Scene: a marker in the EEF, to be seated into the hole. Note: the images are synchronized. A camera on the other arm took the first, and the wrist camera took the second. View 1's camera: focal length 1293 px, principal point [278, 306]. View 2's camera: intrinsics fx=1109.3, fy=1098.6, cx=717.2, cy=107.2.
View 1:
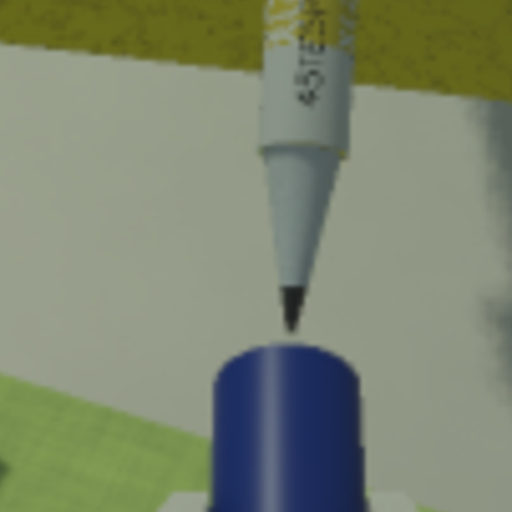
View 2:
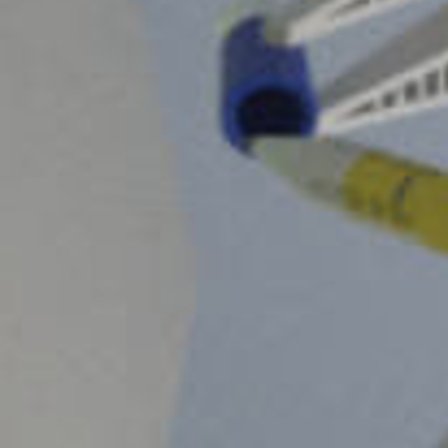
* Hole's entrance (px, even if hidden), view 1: [287, 385]
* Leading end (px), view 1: [290, 332]
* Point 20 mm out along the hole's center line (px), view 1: [286, 264]
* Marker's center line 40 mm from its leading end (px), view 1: [309, 47]
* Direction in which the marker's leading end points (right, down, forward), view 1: [-0.06, 0.99, -0.13]
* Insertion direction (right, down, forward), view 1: [0.00, 0.78, -0.62]
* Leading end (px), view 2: [242, 140]
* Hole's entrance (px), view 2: [269, 118]
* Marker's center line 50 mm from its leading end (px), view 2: [420, 203]
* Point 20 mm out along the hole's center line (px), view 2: [273, 156]
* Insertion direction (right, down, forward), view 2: [-0.38, -0.34, 0.86]
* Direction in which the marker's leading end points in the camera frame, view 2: [-0.81, -0.18, 0.56]
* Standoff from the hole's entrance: 12.2 mm
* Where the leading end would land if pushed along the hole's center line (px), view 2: [241, 117]
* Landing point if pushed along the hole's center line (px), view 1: [291, 407]
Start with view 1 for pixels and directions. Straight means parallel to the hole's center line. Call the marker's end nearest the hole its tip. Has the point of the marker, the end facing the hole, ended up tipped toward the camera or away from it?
Away from it
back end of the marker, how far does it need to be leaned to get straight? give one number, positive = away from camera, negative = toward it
+31°
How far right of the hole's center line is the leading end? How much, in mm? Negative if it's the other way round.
+0.5
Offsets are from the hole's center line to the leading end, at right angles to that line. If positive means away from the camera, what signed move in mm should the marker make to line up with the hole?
-5.1 mm
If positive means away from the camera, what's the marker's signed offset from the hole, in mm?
+5.1 mm
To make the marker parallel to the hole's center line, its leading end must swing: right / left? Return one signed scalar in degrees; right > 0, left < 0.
+4
